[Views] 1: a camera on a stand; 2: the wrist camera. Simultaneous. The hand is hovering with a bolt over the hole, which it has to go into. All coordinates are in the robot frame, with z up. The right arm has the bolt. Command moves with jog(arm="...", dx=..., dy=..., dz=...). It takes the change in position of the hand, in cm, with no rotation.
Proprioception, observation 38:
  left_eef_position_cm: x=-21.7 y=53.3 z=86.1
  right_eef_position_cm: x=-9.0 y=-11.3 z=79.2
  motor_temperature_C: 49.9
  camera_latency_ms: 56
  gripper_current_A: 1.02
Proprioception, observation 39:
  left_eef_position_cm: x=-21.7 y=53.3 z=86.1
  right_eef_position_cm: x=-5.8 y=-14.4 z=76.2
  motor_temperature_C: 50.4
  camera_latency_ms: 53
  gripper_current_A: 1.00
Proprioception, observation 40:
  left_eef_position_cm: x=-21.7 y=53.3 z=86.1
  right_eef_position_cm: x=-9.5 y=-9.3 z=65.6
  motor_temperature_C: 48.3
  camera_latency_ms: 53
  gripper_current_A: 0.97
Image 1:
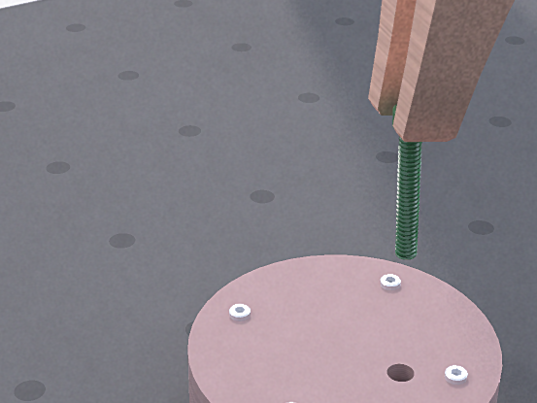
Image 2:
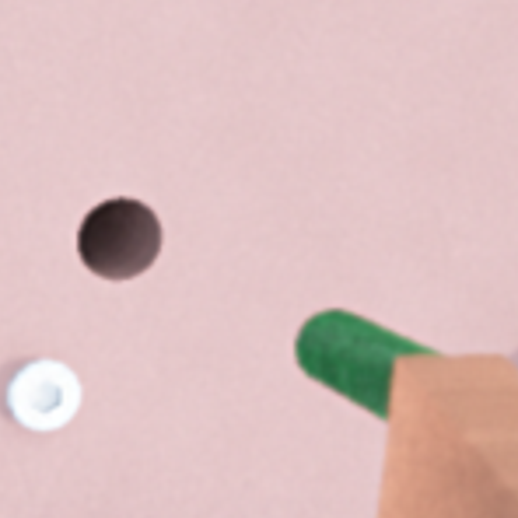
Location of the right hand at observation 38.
x=-9.0 y=-11.3 z=79.2
